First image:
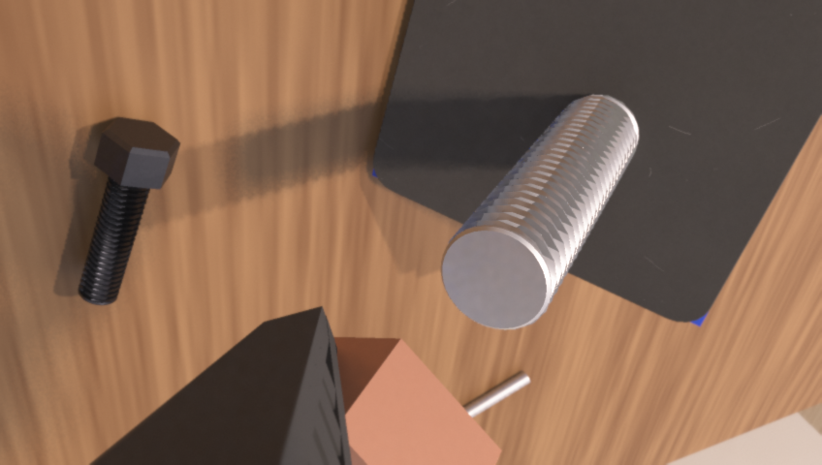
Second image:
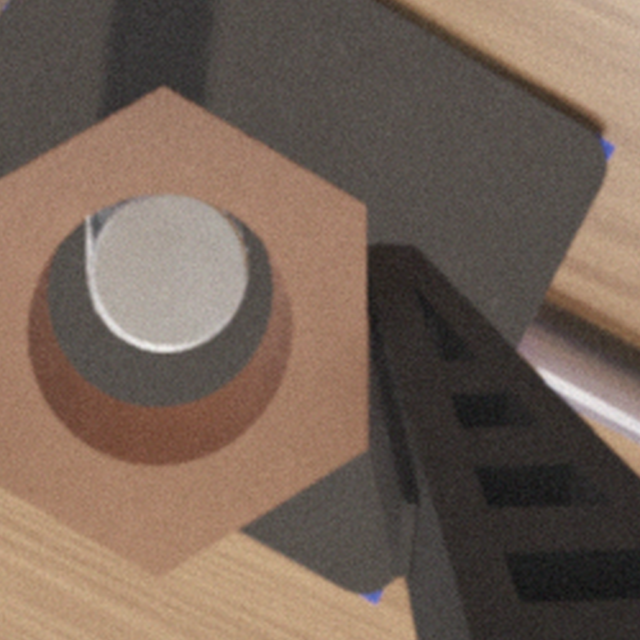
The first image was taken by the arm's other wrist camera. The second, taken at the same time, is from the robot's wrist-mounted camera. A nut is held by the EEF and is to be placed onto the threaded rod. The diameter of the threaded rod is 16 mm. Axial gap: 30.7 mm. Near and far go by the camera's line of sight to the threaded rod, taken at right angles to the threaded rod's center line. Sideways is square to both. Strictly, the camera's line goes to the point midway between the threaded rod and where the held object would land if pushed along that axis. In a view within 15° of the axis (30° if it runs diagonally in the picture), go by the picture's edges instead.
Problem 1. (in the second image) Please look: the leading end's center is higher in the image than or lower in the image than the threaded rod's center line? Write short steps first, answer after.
Leading end at [161, 291], threaded rod at [169, 270]
Gap along the axis ≈ 30.7 mm
Pushed straight on, it lands at [142, 233]
Its miss has a component of 38.2 px toward the top of the picture
Scale that way ≈ 10.49 px/mm
Offset = 38.2 / 10.49 = 3.6 mm
Answer: higher
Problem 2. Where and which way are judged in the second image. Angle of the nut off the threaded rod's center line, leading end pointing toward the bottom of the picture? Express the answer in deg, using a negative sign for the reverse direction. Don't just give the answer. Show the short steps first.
Leading end at [161, 291]
10 mm back along its center line: [161, 317]
If it were straight, that would be at [170, 319]
The difference has a component of 2.3 px toward the top of the picture
At about 15.81 px/mm, that's 2.3 / 15.81 = 0.1 mm
Its back end leans asin(0.1 / 10) = 1° that way, so its leading end points toward the bottom of the picture
Answer: 1
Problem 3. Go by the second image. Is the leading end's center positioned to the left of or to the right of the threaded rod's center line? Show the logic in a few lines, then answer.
Leading end at [161, 291], threaded rod at [169, 270]
Gap along the axis ≈ 30.7 mm
Pushed straight on, it lands at [142, 233]
Its miss has a component of 27.8 px to the left
Scale that way ≈ 10.32 px/mm
Offset = 27.8 / 10.32 = 2.7 mm
Answer: left
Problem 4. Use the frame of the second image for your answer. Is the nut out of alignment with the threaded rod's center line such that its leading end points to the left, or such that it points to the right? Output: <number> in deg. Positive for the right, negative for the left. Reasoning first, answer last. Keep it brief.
Leading end at [161, 291]
10 mm back along its center line: [161, 317]
If it were straight, that would be at [170, 319]
The difference has a component of 9.4 px to the left
At about 15.48 px/mm, that's 9.4 / 15.48 = 0.6 mm
Its back end leans asin(0.6 / 10) = 3° that way, so its leading end points to the right
Answer: 3
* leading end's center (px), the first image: [371, 436]
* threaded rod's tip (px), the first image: [493, 280]
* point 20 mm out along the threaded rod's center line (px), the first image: [435, 361]
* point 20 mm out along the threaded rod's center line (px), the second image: [186, 311]
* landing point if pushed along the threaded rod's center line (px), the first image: [472, 299]
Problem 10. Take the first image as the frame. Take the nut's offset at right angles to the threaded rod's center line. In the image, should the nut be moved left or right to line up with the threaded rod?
Right
